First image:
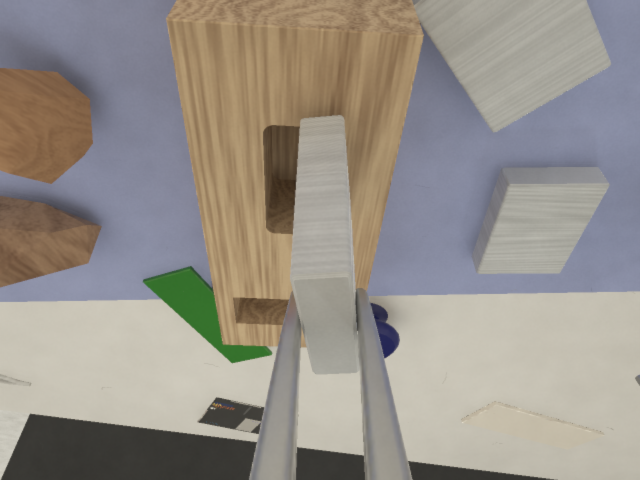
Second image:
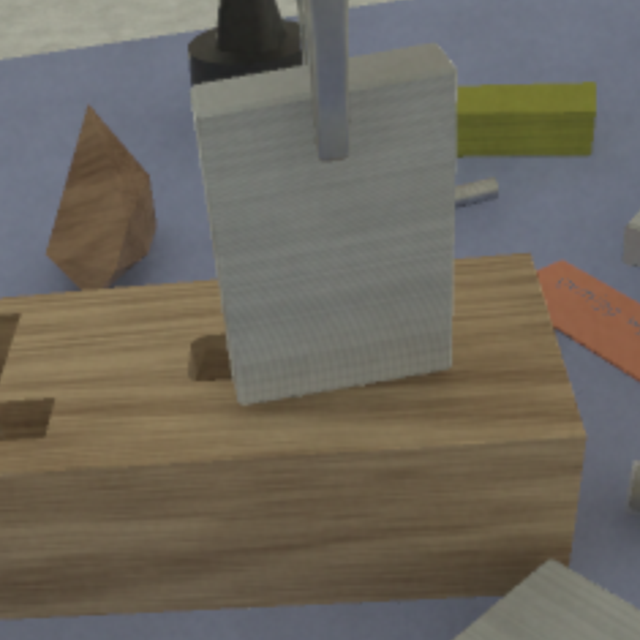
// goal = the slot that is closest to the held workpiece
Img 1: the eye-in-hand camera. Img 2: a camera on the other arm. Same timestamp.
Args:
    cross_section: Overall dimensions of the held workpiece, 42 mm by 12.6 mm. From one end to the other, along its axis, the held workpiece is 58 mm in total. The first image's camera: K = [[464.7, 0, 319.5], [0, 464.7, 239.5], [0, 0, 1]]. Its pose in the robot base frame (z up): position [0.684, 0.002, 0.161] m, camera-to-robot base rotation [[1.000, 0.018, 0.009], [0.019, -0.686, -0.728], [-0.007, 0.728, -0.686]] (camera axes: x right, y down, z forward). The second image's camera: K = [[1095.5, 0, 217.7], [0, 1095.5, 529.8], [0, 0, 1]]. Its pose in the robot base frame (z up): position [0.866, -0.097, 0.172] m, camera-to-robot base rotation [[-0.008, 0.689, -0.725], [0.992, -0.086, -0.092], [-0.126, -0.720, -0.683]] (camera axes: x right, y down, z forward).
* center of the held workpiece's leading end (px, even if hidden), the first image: [328, 173]
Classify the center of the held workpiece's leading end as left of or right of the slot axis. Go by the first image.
right
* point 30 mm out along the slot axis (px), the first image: [284, 253]
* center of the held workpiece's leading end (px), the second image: [339, 371]
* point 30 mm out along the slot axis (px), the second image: [286, 218]
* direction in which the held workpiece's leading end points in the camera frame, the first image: [0.01, -0.73, 0.68]
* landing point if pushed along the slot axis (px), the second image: [340, 382]
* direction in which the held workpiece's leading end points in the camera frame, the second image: [0.13, 0.72, 0.68]
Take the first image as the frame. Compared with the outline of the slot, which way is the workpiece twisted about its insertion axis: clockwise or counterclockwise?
It's twisted counterclockwise.
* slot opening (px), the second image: [298, 350]
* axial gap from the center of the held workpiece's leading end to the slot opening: 2.6 mm
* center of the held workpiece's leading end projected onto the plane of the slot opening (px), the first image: [328, 168]
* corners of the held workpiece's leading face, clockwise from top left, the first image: [302, 119], [341, 115], [349, 217], [317, 219]
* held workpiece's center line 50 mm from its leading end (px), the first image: [329, 303]
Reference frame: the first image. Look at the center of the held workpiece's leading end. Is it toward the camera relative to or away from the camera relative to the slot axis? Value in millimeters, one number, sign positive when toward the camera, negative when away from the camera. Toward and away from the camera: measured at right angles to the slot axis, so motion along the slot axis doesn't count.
8.1
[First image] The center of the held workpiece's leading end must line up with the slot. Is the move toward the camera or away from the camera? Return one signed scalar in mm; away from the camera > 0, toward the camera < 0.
8.1
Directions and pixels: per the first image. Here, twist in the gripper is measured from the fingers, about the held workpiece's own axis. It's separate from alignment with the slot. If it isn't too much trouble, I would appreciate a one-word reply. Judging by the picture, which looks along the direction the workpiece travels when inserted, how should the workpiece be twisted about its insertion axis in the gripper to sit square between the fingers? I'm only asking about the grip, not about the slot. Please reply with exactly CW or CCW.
CW
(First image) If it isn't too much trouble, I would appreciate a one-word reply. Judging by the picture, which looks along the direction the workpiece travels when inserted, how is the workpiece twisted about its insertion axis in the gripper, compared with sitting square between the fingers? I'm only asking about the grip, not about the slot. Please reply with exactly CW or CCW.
CCW
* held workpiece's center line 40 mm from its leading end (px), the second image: [327, 182]
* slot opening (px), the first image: [289, 185]
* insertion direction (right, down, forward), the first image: [0.01, -0.73, 0.69]
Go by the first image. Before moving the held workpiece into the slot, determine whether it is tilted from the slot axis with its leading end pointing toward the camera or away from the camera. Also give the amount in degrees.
0°
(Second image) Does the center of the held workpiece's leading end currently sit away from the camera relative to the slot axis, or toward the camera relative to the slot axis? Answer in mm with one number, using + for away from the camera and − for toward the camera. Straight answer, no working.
-12.4
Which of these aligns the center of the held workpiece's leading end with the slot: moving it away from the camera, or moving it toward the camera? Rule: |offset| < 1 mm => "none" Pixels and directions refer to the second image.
away
